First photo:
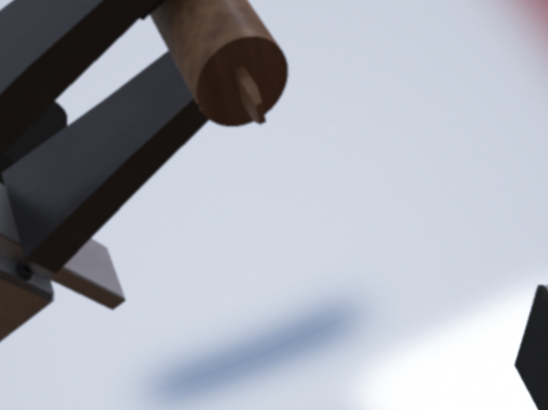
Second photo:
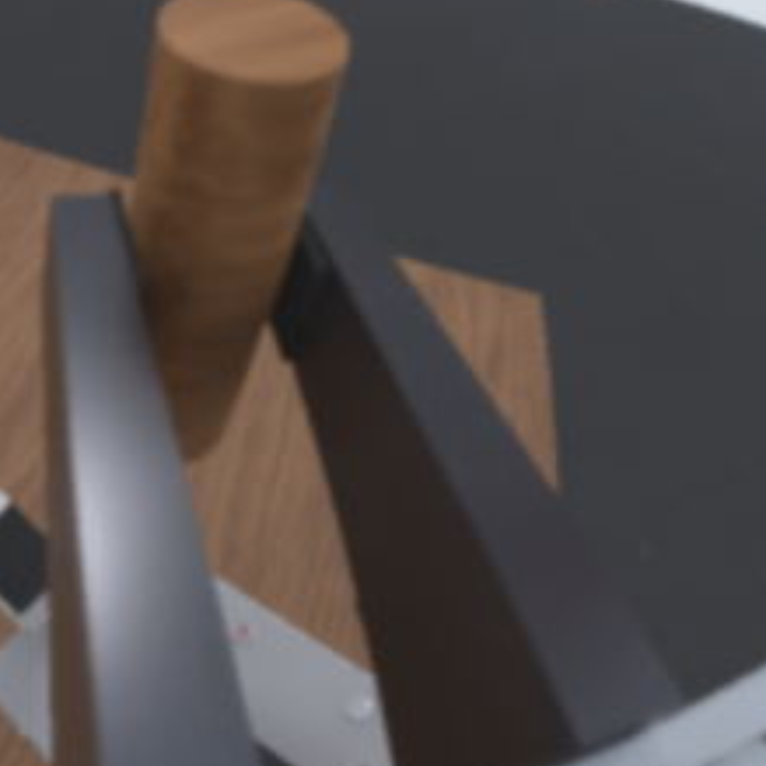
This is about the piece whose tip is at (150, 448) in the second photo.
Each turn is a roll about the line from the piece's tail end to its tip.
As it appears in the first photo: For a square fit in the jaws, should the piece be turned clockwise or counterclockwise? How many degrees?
counterclockwise, 20 deg
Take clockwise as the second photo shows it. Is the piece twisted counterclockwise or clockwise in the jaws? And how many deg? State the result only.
counterclockwise, 20 deg
